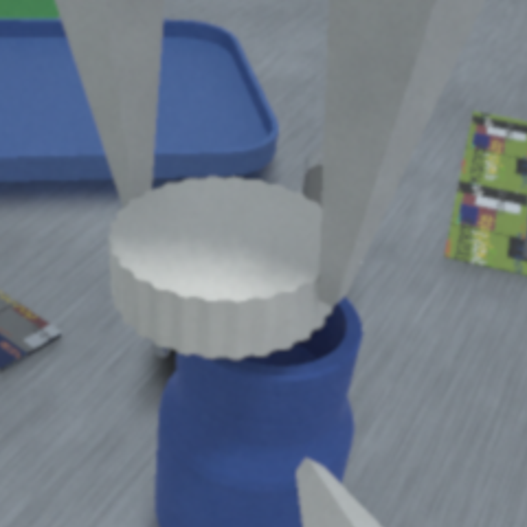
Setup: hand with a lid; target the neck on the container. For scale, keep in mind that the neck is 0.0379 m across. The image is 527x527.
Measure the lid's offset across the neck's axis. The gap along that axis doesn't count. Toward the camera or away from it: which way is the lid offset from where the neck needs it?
Toward
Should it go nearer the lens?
No
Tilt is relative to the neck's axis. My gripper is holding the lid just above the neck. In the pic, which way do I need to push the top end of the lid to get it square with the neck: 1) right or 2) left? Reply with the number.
1
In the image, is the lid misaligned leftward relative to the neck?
Yes
